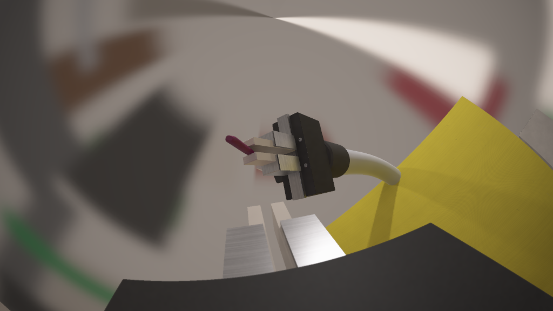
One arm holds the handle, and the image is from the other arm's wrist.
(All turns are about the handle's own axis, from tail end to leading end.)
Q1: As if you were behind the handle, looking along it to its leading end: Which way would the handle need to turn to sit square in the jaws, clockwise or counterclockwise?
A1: Clockwise
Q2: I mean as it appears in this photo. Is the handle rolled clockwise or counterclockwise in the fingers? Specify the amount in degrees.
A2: Clockwise, 25°
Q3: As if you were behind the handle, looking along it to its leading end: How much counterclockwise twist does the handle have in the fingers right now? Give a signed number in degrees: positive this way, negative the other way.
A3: 25
